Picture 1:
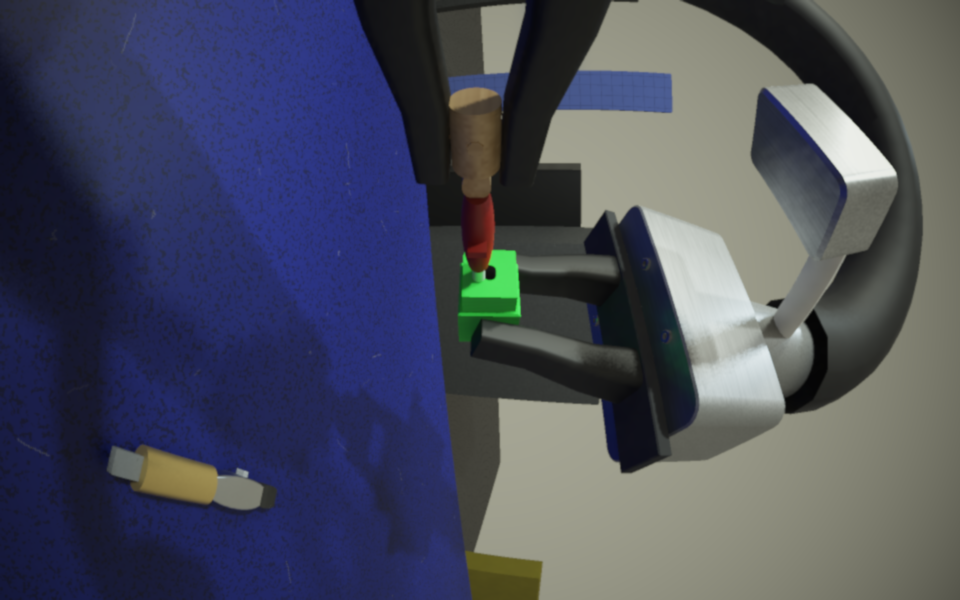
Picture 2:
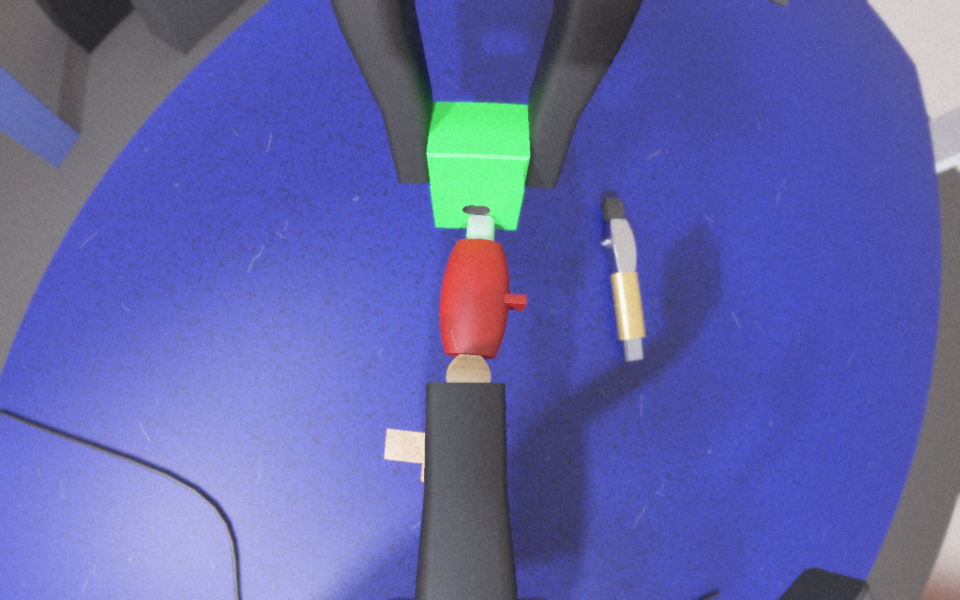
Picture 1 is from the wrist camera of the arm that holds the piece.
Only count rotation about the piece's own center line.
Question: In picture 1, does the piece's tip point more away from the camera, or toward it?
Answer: away
